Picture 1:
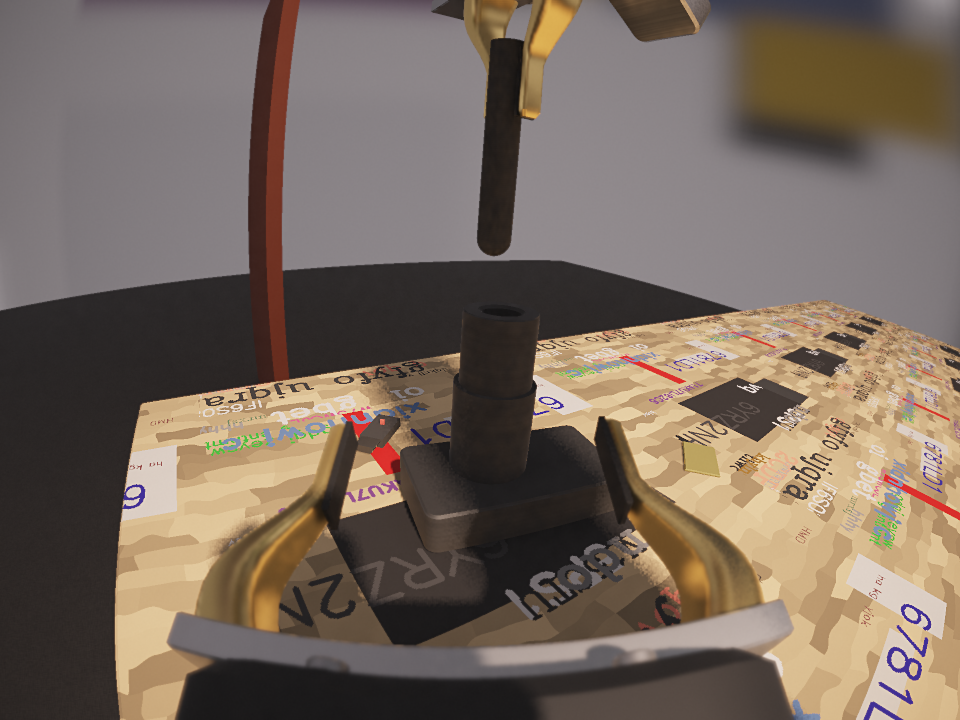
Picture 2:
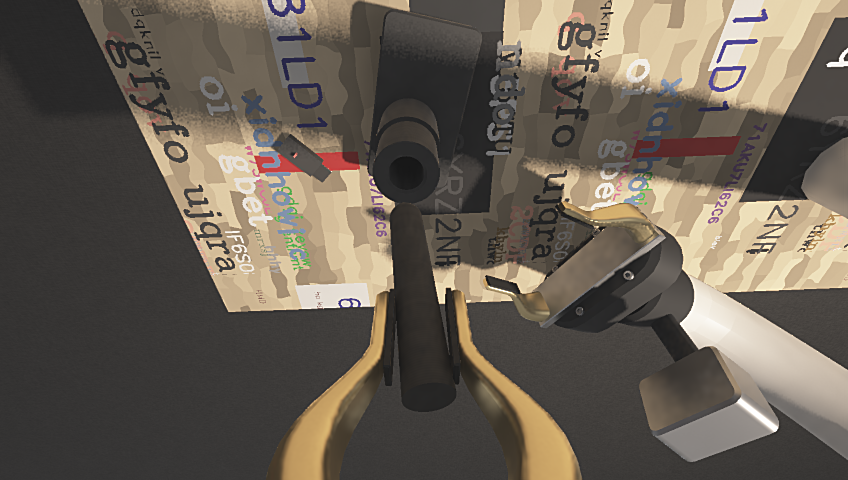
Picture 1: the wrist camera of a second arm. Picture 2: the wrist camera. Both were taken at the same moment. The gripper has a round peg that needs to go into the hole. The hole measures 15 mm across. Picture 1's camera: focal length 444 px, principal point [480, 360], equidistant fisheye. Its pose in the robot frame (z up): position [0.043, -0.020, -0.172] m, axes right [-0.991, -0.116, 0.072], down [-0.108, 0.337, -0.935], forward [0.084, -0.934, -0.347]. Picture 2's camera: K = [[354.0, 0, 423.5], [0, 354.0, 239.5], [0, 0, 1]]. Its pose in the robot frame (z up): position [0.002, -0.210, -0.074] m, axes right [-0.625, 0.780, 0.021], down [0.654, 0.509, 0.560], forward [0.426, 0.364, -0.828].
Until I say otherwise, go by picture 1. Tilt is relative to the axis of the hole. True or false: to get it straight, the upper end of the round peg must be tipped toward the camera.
False
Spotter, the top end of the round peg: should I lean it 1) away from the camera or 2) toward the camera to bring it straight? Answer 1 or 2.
1
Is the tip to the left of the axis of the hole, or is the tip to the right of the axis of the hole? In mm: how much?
Left, 4.8 mm
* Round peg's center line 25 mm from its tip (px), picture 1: [498, 183]
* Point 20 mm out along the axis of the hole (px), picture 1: [506, 255]
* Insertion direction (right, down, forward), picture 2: [-0.02, -0.56, 0.83]
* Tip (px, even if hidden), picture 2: [404, 210]
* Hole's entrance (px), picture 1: [501, 310]
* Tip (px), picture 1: [492, 255]
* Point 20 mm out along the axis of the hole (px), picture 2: [405, 196]
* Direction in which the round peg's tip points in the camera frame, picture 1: [-0.07, 0.89, 0.45]
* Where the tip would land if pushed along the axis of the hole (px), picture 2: [405, 186]
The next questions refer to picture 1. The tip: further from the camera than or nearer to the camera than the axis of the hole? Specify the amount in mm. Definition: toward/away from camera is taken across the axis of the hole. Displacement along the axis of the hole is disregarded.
Nearer, 2.9 mm
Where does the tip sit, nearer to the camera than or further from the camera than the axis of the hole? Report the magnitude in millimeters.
Nearer, 2.9 mm
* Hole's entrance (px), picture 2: [406, 174]
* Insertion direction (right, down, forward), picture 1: [-0.07, 0.94, 0.35]
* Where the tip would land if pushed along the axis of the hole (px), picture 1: [488, 311]
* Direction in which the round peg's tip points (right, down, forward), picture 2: [-0.11, -0.61, 0.79]
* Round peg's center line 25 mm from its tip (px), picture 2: [410, 252]
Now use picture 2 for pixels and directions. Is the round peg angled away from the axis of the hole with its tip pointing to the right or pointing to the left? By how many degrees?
Left, 6°
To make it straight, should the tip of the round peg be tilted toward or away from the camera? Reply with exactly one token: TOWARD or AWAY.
AWAY
